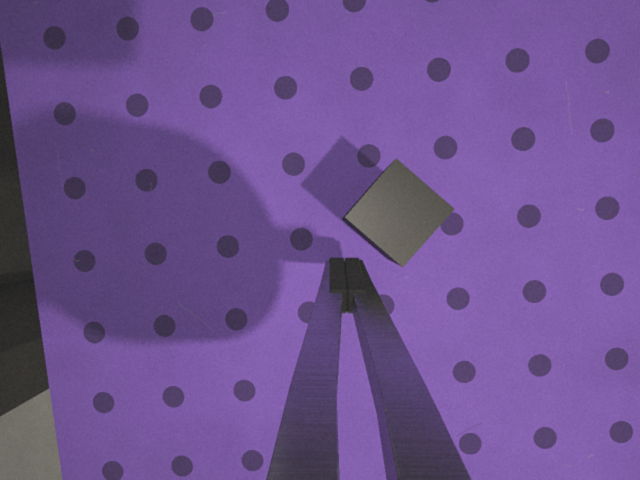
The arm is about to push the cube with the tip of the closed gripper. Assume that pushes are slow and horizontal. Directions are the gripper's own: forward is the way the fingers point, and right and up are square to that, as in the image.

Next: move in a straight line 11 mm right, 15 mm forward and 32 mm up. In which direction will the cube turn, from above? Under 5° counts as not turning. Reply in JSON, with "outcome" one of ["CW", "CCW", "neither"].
{"outcome": "CW"}
